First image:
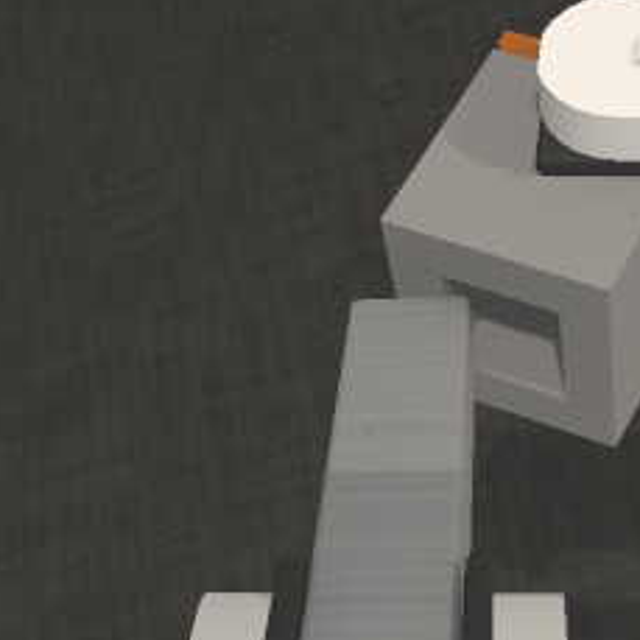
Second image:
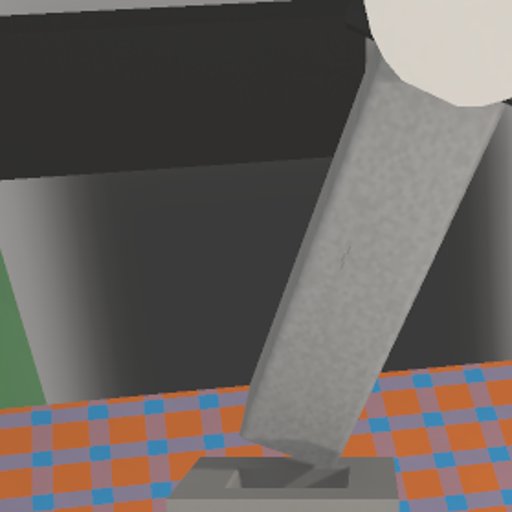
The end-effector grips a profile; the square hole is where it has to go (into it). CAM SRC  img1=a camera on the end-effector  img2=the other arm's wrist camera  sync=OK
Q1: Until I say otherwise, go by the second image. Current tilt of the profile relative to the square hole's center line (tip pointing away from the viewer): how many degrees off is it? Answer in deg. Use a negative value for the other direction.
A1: 29
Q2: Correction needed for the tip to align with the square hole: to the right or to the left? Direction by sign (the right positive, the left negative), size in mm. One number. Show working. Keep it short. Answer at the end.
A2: Tip at (292, 424), square hole at (290, 476)
Gap along the axis ≈ 4.0 mm
Pushed straight in, it lands at (293, 463)
Its miss has a component of 3.4 px to the right
Scale that way ≈ 10.05 px/mm
Offset = 3.4 / 10.05 = 0.3 mm
Answer: -0.3
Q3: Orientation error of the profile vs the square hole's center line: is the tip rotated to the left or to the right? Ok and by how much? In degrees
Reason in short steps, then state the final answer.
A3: Tip at (292, 424)
30 mm back along its center line: (410, 142)
If it were straight, that would be at (284, 91)
The difference has a component of 117.1 px to the right
At about 11.57 px/mm, that's 117.1 / 11.57 = 10.1 mm
Its back end leans asin(10.1 / 30) = 20° that way, so its tip points to the left
Answer: Left, 20°
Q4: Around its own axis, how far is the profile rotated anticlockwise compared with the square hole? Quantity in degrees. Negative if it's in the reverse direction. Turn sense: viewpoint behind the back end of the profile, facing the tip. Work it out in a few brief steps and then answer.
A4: Across its tip, its midline runs from (245, 407) to (338, 440)
Matched to the square hole, that would run from (245, 406) to (338, 442)
So it's rolled about 3° anticlockwise
Answer: 3
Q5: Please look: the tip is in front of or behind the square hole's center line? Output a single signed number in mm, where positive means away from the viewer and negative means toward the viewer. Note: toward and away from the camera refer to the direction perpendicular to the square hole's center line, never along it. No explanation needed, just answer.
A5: 6.6
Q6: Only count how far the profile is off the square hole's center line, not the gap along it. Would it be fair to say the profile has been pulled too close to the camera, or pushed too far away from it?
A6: pushed
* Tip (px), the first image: (413, 351)
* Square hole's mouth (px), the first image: (502, 338)
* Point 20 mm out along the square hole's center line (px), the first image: (394, 519)
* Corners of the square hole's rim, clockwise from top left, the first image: (440, 278), (556, 314), (562, 396), (454, 360)
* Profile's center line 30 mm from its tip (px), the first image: (396, 556)
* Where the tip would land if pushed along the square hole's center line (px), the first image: (435, 317)
